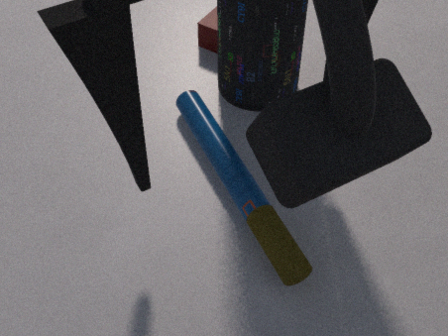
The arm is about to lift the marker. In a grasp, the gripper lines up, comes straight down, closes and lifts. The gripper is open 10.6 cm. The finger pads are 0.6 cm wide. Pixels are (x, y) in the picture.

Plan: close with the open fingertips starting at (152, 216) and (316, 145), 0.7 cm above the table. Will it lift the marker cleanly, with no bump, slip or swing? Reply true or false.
true
